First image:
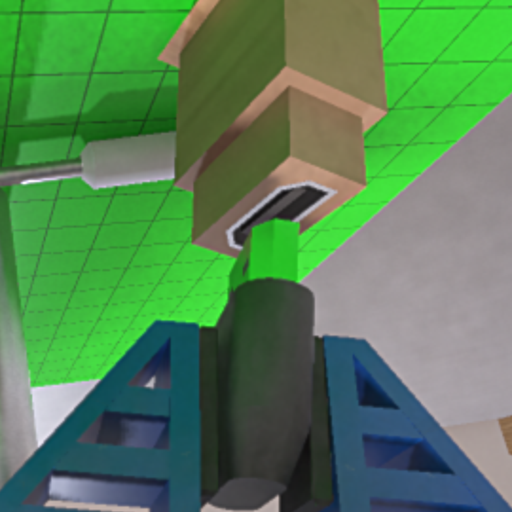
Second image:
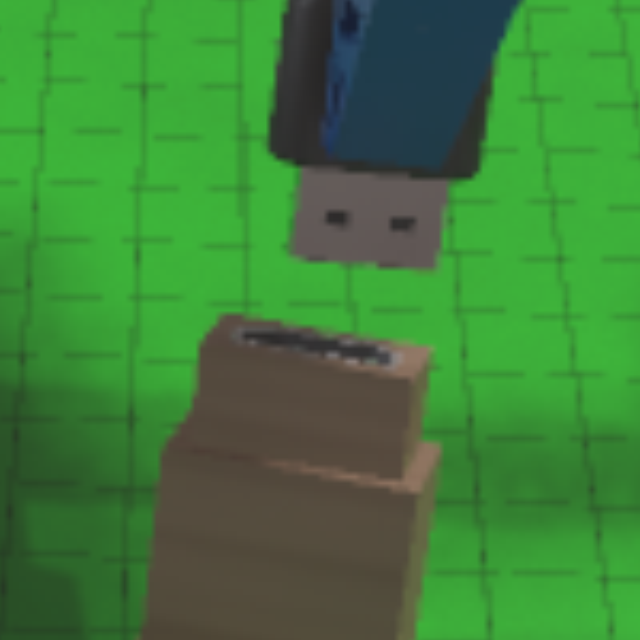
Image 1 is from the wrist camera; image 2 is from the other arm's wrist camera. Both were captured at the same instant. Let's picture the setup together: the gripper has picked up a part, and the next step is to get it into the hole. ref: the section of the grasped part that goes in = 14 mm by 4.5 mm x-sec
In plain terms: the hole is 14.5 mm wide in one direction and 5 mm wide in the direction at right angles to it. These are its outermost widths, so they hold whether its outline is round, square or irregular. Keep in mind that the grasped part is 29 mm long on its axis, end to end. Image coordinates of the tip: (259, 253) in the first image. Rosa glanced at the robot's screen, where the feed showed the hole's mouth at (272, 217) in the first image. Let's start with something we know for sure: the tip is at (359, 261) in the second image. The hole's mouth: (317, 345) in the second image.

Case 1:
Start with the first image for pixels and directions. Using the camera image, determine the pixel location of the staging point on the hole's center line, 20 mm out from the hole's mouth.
(274, 364)
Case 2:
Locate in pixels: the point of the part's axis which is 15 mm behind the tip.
(252, 369)
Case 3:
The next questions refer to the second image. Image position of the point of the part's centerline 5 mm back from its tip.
(366, 208)
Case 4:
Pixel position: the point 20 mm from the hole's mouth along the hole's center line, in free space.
(344, 136)
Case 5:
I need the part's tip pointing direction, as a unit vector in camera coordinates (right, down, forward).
[-0.12, 0.94, 0.33]
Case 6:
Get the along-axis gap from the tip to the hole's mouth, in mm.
8
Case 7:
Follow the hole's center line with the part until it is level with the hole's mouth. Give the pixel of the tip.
(348, 338)
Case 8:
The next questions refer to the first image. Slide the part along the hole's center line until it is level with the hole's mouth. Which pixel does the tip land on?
(258, 198)
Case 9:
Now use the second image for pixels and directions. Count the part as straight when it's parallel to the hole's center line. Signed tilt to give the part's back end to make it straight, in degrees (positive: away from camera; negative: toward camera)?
-4°
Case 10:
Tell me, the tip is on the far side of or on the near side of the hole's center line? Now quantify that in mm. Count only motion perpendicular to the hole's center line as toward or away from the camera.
3 mm to the far side
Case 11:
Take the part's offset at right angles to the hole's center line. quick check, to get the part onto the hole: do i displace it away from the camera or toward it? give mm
toward the camera, 3 mm
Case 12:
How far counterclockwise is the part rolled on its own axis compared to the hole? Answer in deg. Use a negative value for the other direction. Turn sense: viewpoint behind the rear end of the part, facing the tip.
20
